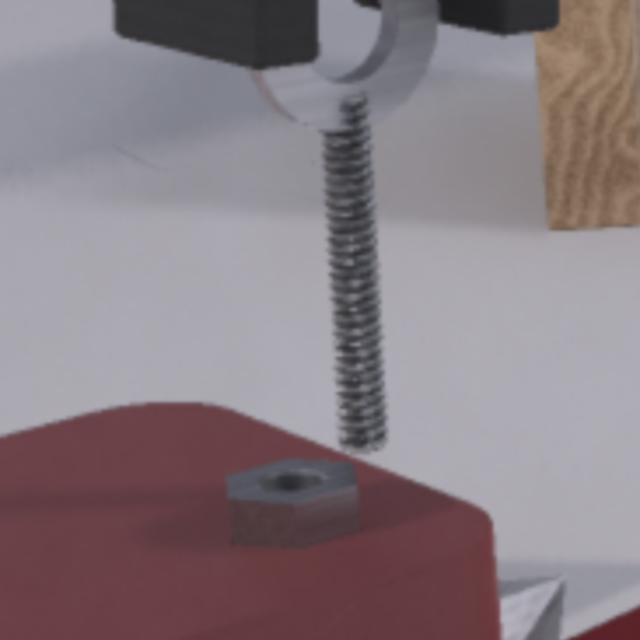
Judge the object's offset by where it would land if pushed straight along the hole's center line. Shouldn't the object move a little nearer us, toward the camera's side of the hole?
Yes
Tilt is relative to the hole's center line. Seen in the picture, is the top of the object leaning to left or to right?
right
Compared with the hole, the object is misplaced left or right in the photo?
Right
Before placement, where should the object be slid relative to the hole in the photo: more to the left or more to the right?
It should be slid more to the left.
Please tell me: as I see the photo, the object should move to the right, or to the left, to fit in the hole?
To the left
